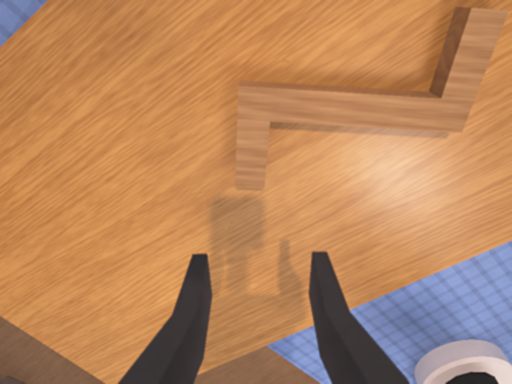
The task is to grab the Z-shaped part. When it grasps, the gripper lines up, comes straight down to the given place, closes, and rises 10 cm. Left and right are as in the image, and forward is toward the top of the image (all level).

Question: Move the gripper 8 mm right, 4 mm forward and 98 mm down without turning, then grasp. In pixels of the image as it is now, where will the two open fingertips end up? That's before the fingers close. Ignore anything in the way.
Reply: [238, 163] and [301, 162]

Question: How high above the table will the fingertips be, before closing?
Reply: 12 mm

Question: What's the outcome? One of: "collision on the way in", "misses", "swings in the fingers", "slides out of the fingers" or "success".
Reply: collision on the way in
